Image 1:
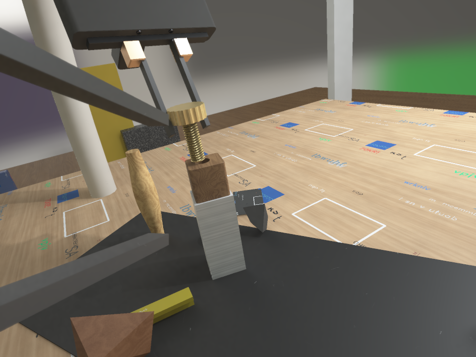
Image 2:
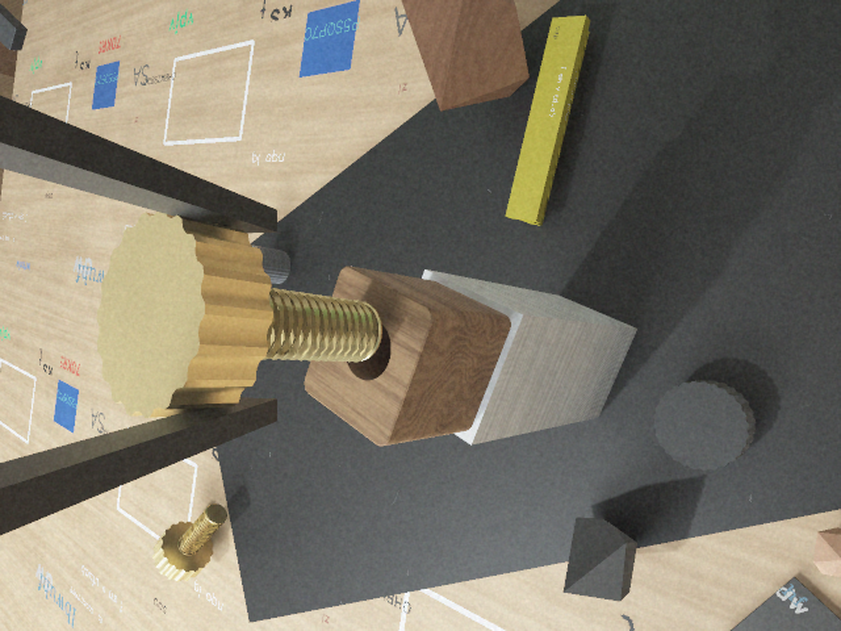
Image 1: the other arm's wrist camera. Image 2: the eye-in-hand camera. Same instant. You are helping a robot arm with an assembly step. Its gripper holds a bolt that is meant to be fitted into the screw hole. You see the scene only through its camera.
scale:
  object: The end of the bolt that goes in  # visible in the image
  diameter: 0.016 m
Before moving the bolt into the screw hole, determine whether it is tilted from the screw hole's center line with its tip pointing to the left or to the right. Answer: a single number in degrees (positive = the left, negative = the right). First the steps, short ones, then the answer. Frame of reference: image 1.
Tip at (198, 159)
50 mm back along its center line: (186, 114)
If it were straight, that would be at (188, 113)
The difference has a component of 1.2 px to the left
At about 1.0 px/mm, that's 1.2 / 1.0 = 1.2 mm
Its back end leans asin(1.2 / 50) = 1° that way, so its tip points to the right
Final answer: -1
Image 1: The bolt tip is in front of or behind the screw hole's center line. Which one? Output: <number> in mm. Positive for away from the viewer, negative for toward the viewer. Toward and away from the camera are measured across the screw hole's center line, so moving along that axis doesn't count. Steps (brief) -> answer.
Image 1: tip at (198, 159), screw hole at (202, 161)
Image 2: tip at (361, 331), screw hole at (367, 349)
Let g be the gap along the axis, d the offset away from image 1's camera, and s the offset to the right in image 1
s ≈ -4.2 mm
In image 1 it looks 2.3 mm out along the axis: 0.94 g + 0.34 d = 2.3
In image 2 it looks 1.7 mm out along the axis: 0.68 g - 0.64 d + 0.36 s = 1.7
Solving: g = 3.1 mm, d = -1.7 mm
Final answer: -1.7
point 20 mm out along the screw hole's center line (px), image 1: (198, 143)
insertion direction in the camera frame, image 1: [0.14, 0.90, 0.42]
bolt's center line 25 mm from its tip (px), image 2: (285, 324)
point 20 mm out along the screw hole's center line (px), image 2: (310, 348)
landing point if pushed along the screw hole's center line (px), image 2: (369, 332)
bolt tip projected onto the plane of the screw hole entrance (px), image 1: (198, 162)
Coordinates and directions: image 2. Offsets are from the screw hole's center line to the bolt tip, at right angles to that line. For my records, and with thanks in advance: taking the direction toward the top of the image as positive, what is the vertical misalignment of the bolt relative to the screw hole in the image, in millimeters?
+4.5 mm
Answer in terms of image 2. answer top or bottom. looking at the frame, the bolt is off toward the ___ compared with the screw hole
top
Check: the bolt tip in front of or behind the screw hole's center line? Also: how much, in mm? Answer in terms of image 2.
0.4 mm in front
